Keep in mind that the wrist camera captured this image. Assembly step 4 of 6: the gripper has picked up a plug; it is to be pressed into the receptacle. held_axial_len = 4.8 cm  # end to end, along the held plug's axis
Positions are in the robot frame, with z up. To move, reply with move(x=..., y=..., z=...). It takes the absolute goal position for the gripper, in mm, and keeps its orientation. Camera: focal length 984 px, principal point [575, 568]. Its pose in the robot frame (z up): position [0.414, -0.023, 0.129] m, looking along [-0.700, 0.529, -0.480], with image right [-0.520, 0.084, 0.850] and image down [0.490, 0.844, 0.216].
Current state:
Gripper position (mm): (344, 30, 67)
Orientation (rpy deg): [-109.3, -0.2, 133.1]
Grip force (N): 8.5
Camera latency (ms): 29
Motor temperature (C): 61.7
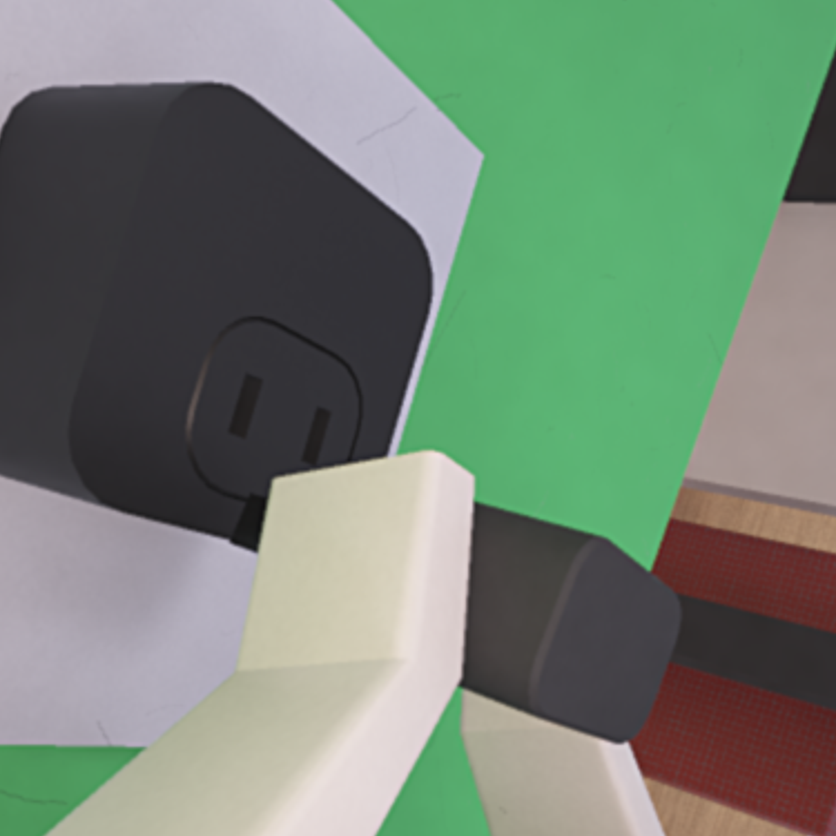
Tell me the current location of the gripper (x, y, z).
(344, 30, 67)

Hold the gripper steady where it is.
move(x=344, y=30, z=67)

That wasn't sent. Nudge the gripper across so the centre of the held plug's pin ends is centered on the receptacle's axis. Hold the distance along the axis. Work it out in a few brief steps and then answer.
Now at (344, 30, 67)
Move by (-11, -9, 0)
x: 344 - 11 = 333
y: 30 - 9 = 21
z: 67 + 0 = 67
So: move(x=333, y=21, z=67)
